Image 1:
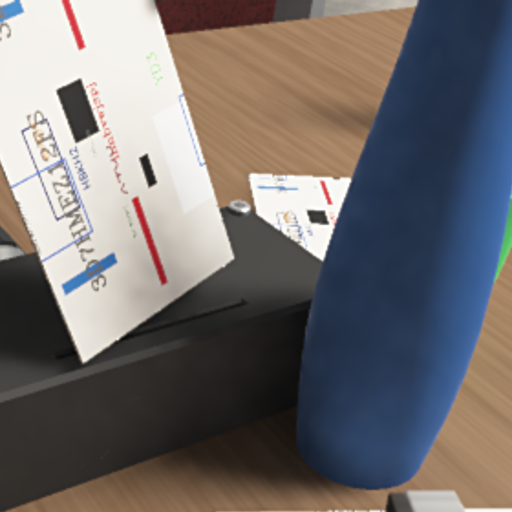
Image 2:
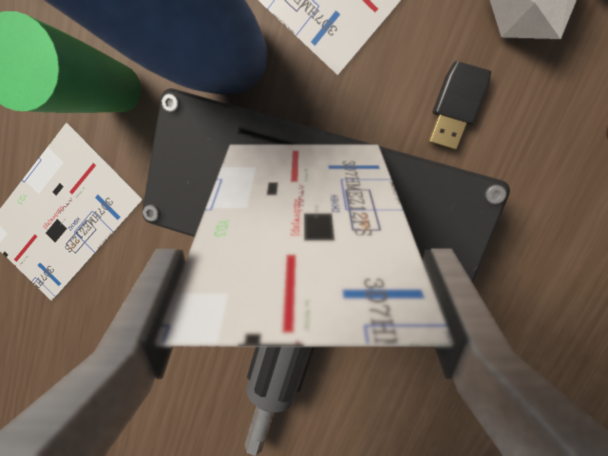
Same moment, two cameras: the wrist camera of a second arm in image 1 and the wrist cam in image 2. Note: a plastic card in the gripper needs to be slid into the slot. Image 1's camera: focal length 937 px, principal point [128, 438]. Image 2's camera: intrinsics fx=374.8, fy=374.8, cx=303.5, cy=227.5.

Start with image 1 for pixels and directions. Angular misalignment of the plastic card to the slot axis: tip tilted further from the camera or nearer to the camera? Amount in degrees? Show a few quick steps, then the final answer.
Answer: If it were straight, the plastic card would be seen about 58° from end-on
It's seen about 70° from end-on
Its tail end leans 70 - 58 = 12° further from the camera, so its tip points nearer to the camera
Answer: 12° nearer
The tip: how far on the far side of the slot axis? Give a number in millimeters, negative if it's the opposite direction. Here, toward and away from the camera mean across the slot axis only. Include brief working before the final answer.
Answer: Tip at [162, 308], slot at [154, 327]
Gap along the axis ≈ 6.1 mm
Pushed straight in, it lands at [160, 329]
Its miss has a component of 1.2 px nearer to the camera
Scale that way ≈ 2.24 px/mm
Offset = 1.2 / 2.24 = 0.5 mm
Answer: -0.5
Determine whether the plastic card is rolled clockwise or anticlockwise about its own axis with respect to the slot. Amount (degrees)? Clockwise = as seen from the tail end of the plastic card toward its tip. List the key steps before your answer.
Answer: Across its tip, its midline runs from [86, 360] to [229, 261]
Matched to the slot, that would run from [73, 356] to [245, 262]
So it's rolled about 14° anticlockwise
Answer: 14° anticlockwise
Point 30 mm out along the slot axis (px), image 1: [163, 217]
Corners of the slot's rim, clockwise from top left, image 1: [57, 353], [239, 300], [243, 303], [60, 357]
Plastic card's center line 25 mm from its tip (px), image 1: [127, 212]
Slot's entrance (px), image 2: [307, 149]
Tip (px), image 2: [304, 145]
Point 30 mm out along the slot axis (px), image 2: [295, 150]
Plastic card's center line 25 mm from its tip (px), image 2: [304, 179]
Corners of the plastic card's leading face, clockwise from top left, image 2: [233, 144], [374, 144], [373, 147], [234, 147]
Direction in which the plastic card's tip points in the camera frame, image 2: [0.00, -0.60, 0.80]
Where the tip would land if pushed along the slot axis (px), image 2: [306, 145]
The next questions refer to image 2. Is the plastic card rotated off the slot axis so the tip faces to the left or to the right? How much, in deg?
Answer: 7° left
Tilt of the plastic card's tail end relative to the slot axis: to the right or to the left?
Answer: Right
